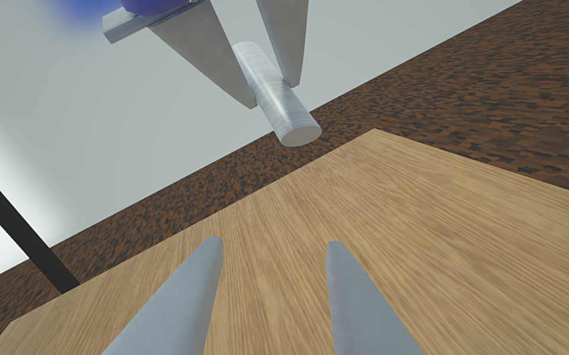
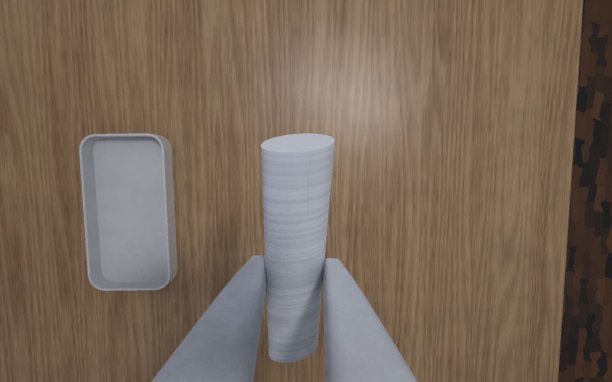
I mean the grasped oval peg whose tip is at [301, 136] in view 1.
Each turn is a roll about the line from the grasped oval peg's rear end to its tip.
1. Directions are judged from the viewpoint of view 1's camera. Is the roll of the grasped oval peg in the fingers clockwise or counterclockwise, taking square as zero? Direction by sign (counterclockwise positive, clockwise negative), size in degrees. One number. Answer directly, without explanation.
-18.2
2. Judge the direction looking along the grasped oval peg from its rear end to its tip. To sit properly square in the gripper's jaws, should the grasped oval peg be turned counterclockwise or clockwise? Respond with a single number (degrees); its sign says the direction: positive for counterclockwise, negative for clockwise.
-18.2
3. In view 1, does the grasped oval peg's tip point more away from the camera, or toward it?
toward
